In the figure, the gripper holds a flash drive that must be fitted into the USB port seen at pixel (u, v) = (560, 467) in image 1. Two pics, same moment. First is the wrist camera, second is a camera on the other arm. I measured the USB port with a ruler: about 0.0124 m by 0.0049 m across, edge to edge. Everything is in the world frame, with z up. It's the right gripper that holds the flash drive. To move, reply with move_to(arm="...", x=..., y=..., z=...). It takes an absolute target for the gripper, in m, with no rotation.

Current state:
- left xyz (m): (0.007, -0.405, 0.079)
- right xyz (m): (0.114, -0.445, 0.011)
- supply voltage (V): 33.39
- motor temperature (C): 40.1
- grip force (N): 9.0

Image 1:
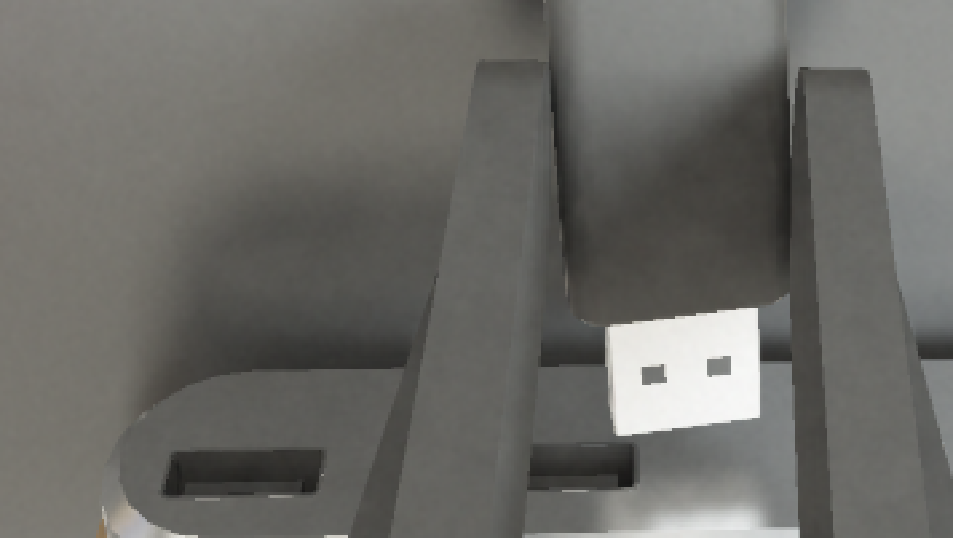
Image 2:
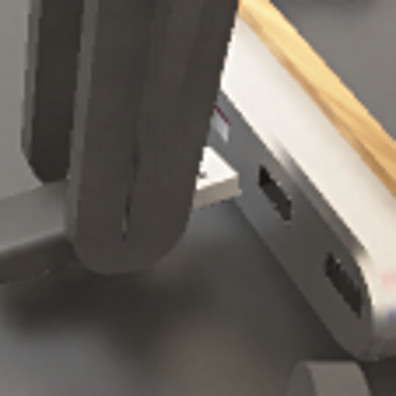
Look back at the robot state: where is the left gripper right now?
(0.007, -0.405, 0.079)
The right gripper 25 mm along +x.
move_to(arm="right", x=0.139, y=-0.445, z=0.011)
